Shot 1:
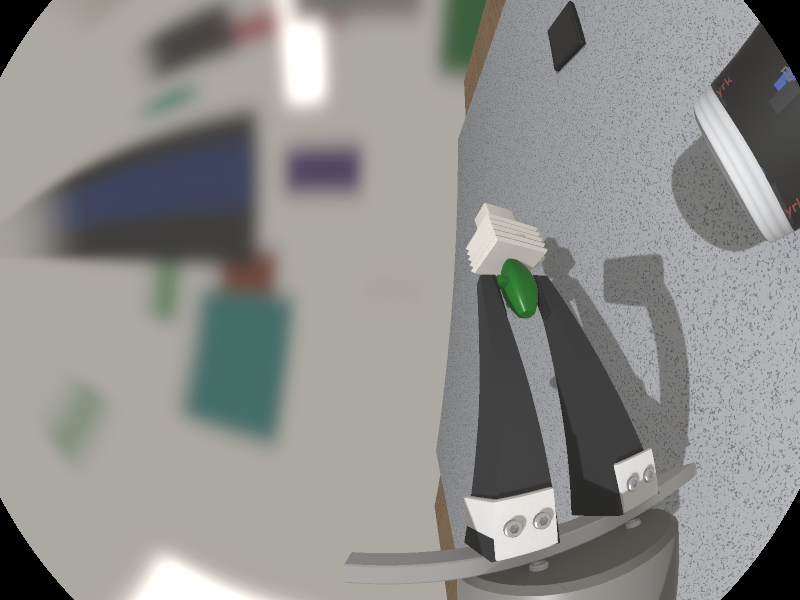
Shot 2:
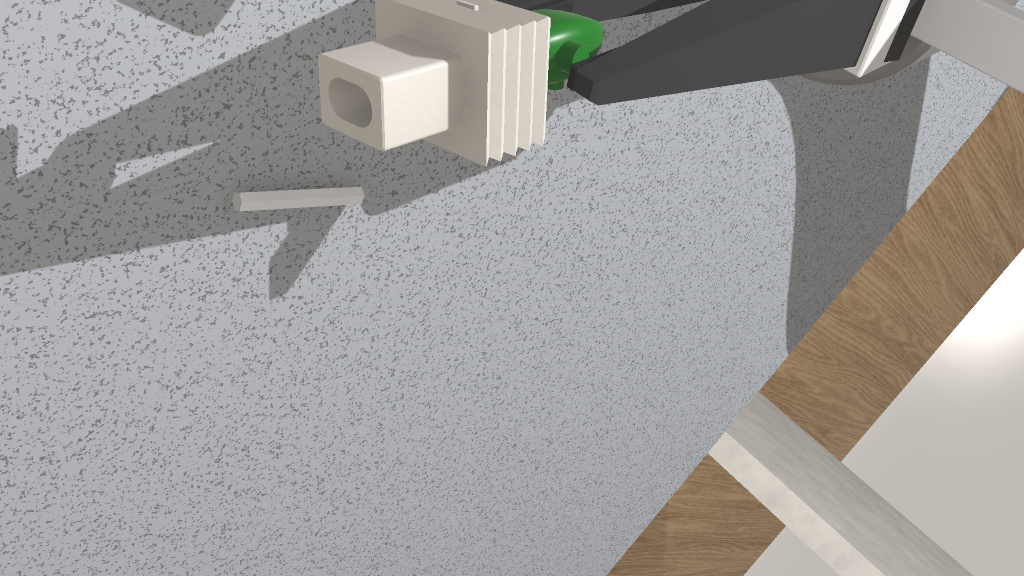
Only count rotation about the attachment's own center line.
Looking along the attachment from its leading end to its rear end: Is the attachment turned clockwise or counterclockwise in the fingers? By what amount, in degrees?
counterclockwise, 13°
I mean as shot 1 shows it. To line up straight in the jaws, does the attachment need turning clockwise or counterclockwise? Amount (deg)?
counterclockwise, 13°
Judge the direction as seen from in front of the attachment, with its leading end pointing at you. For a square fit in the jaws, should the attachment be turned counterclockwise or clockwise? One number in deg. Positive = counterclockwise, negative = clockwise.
-13
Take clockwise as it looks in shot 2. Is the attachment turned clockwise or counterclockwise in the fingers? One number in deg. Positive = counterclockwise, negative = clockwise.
13
